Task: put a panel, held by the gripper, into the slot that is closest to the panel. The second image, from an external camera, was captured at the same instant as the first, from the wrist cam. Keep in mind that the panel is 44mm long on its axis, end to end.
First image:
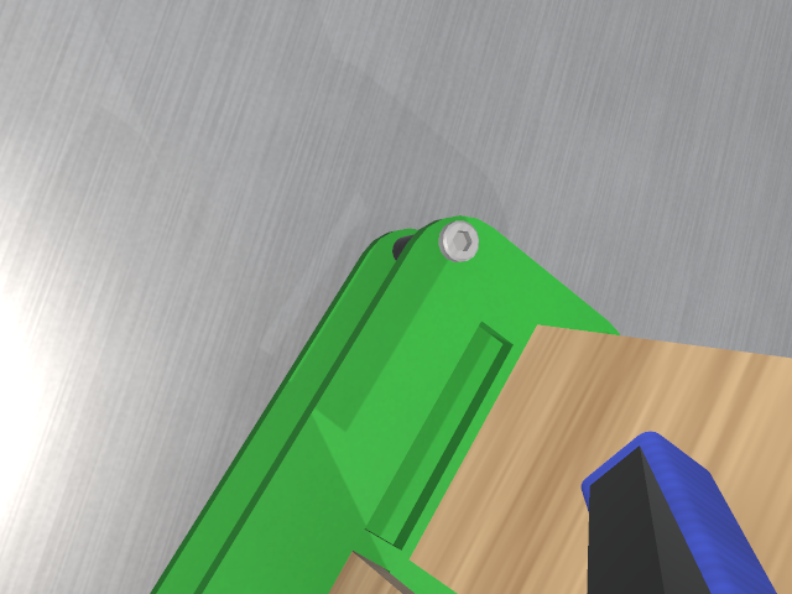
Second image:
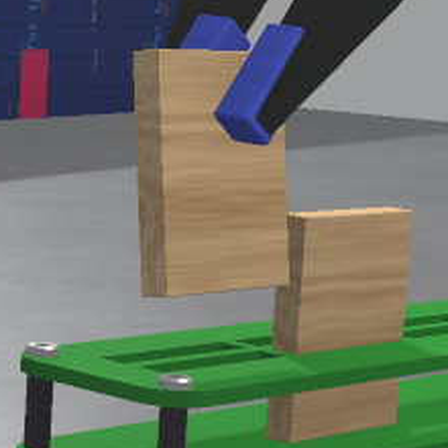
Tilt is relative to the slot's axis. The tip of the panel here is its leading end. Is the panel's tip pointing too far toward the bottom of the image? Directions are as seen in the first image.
No
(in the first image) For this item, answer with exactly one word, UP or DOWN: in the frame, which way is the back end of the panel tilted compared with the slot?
DOWN
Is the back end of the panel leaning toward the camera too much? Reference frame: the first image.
No
